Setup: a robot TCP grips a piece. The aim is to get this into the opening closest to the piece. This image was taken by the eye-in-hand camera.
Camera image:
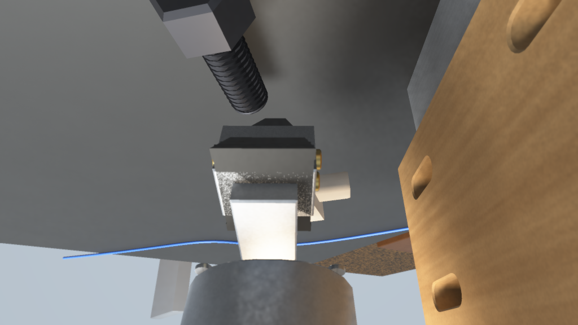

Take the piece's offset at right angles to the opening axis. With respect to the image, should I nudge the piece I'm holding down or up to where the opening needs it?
up
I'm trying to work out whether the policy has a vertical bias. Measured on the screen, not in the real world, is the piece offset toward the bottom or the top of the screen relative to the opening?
Bottom
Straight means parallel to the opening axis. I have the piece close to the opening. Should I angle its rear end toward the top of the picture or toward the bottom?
Top
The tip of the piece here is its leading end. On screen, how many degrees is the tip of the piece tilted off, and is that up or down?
6°, up
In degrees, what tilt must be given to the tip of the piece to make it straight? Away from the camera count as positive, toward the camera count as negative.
+6°
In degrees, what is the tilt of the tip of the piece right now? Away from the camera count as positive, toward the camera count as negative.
-6°
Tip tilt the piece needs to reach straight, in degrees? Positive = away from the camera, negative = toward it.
+6°
